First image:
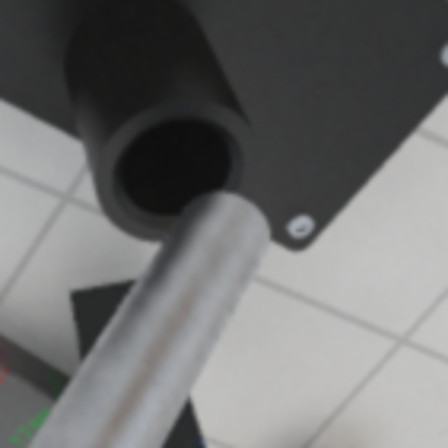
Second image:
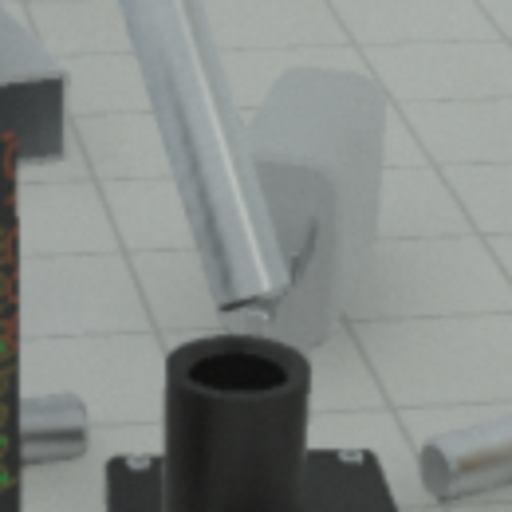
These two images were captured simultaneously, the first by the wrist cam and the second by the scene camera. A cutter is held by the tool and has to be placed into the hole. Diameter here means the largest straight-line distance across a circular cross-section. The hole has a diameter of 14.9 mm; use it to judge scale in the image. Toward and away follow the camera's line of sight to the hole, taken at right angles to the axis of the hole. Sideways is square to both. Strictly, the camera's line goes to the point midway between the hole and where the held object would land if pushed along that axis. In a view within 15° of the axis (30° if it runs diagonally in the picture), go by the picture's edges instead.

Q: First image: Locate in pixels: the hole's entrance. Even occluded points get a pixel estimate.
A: [177, 174]

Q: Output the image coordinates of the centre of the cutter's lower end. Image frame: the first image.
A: [227, 227]

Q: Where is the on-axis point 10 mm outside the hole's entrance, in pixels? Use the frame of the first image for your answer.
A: [192, 214]

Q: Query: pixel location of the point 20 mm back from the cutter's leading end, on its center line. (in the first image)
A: [174, 316]

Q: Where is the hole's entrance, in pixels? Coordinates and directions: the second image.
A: [238, 366]

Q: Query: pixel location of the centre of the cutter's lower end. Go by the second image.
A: [254, 302]

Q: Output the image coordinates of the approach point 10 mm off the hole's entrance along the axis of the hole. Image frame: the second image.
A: [240, 304]

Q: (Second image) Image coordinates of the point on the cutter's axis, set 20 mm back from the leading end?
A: [213, 168]

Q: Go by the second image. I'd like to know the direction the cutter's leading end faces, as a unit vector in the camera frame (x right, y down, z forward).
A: [0.31, 0.92, 0.25]

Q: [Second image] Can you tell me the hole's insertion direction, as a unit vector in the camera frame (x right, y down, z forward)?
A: [-0.03, 0.79, 0.61]

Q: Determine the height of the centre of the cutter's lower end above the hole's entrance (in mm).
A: 12 mm

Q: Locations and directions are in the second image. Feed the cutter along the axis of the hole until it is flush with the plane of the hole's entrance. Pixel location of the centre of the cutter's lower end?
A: [251, 377]

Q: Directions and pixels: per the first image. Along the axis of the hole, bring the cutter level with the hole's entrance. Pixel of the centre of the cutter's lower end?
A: [207, 178]

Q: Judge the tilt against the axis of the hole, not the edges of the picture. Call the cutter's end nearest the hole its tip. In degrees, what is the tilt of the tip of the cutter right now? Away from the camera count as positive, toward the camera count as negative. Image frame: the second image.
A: -22°

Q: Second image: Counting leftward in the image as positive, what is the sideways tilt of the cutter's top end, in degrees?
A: 20°

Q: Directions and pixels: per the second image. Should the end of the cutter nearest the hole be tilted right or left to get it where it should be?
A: left

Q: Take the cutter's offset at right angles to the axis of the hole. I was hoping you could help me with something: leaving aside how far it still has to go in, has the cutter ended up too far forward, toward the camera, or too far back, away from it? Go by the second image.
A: forward

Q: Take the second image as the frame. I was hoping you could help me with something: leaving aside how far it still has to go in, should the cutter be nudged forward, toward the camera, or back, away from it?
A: back
